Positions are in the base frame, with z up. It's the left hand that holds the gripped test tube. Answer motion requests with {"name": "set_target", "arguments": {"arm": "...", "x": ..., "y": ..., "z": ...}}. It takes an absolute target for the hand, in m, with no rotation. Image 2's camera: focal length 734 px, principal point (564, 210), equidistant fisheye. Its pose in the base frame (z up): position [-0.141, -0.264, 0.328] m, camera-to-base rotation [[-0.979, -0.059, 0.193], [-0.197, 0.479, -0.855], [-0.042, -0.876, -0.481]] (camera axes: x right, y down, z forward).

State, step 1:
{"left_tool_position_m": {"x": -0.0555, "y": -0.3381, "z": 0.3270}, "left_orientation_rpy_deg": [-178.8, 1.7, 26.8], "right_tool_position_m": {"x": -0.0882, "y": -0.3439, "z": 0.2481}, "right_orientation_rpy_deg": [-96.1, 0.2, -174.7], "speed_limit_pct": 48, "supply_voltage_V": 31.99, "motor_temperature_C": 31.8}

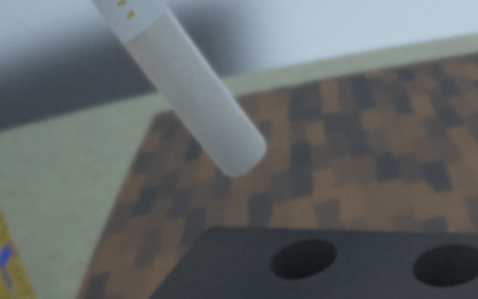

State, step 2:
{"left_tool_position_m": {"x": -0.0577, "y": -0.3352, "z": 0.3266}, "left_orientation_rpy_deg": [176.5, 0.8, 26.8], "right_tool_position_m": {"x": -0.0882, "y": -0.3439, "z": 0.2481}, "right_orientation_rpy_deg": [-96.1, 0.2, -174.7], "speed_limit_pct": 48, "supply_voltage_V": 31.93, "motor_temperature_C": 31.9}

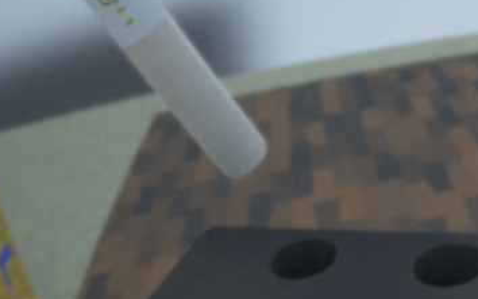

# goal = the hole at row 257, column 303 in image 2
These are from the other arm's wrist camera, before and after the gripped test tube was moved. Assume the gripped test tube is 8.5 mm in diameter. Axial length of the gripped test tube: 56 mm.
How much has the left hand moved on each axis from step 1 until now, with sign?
{"x": -0.0022, "y": 0.0029, "z": -0.0004}
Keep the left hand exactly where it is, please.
{"name": "set_target", "arguments": {"arm": "left", "x": -0.0577, "y": -0.3352, "z": 0.3266}}
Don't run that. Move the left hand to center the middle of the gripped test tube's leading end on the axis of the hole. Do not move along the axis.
{"name": "set_target", "arguments": {"arm": "left", "x": -0.0689, "y": -0.3286, "z": 0.3262}}
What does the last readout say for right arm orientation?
[-96.1, 0.2, -174.7]
